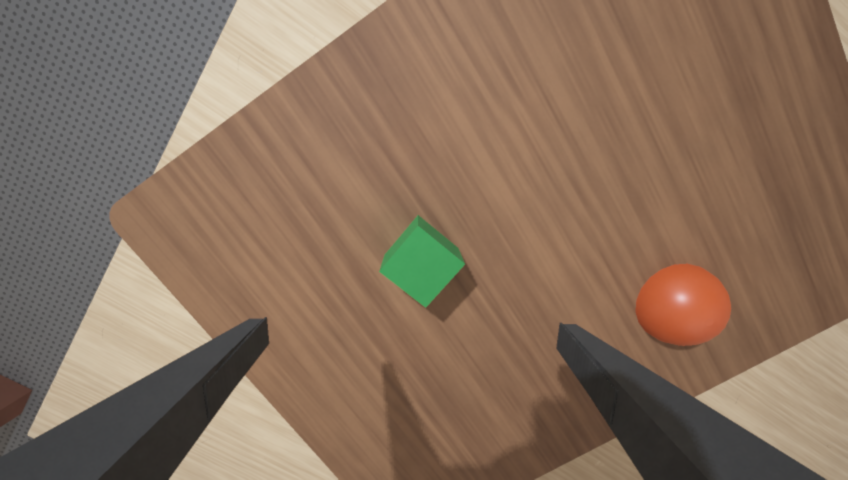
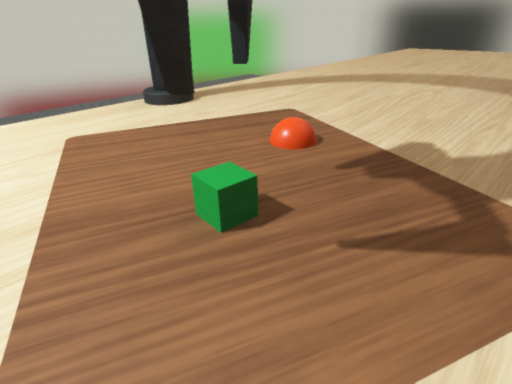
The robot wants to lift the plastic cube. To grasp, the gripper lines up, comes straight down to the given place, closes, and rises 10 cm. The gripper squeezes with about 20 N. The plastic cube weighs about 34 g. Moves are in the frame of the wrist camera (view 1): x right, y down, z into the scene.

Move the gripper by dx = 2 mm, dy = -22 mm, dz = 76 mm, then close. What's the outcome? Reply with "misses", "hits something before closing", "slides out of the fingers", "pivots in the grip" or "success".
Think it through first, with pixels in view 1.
Open fingertips: (330, 259) and (512, 263)
Their height above the table: 22 mm
Way in: clear.
The fingers overlap it by 12 mm from their tips.
Width at the pads: 46 mm
Once gripped, the pads press on it head-on.
Weight: about 34 g
Center of mass: (421, 258), 1 mm horizontally from the middle of where it's gripped
The pads can hold that.
Answer: success

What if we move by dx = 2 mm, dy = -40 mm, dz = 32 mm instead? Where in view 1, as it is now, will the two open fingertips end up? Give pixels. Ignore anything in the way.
(304, 224) and (536, 229)

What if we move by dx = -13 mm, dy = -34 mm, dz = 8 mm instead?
(244, 235) and (516, 241)

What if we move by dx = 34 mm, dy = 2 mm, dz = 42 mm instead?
(378, 313) and (595, 316)

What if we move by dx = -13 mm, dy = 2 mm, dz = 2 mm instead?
(234, 333) and (520, 338)
